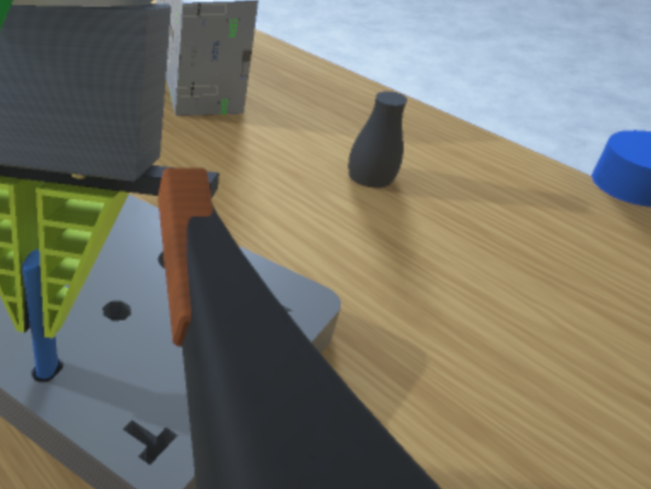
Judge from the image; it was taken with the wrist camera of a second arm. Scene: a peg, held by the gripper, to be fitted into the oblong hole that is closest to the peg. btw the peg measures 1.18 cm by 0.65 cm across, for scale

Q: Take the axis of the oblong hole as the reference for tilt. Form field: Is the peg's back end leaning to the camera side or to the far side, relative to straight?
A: The back end leans 3° to the far side.

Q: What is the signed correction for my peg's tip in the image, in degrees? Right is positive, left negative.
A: -2°

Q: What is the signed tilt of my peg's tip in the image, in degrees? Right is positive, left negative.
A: 2°

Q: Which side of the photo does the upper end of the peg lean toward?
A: The left.

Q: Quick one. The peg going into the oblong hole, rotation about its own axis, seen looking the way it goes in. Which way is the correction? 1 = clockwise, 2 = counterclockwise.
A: 1

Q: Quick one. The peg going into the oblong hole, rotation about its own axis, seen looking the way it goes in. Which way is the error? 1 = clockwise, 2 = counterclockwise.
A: 2

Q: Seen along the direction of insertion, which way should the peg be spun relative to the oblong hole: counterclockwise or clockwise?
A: It should be spun clockwise.
